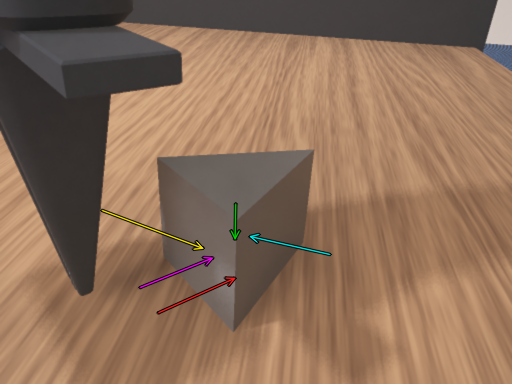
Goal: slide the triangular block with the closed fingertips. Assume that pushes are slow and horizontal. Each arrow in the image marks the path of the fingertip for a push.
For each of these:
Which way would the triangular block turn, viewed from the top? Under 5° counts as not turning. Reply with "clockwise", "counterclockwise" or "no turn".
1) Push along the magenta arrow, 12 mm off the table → no turn
